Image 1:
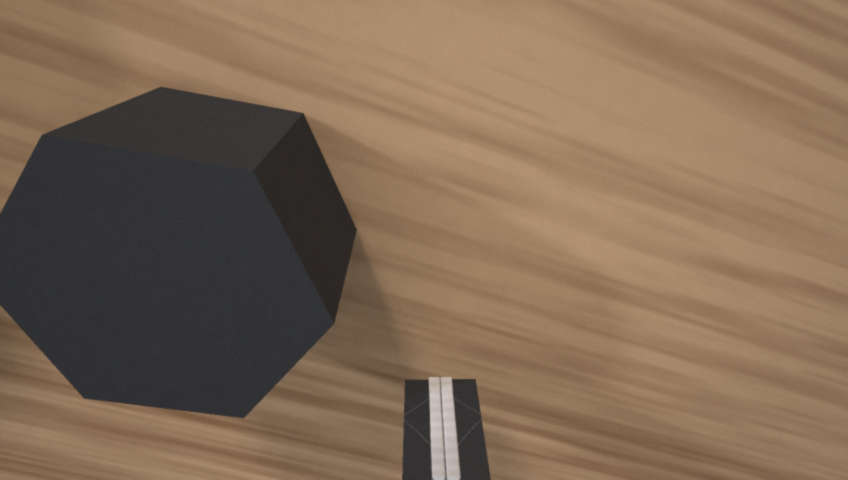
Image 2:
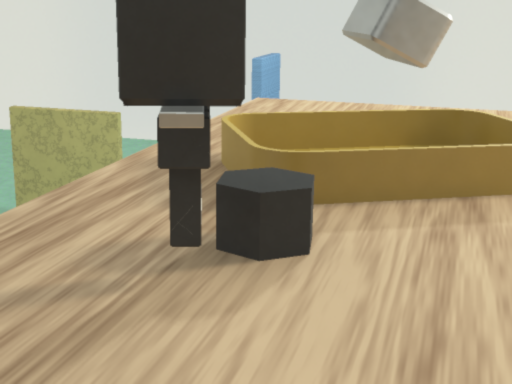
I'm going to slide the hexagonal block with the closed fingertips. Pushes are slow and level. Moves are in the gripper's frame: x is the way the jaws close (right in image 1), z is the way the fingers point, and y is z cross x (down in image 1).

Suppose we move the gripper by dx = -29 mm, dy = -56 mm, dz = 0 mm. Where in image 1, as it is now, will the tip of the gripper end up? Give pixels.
[278, 161]

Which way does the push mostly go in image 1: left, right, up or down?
up

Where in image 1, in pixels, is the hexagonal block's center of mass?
[200, 246]

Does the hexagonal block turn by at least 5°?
Yes
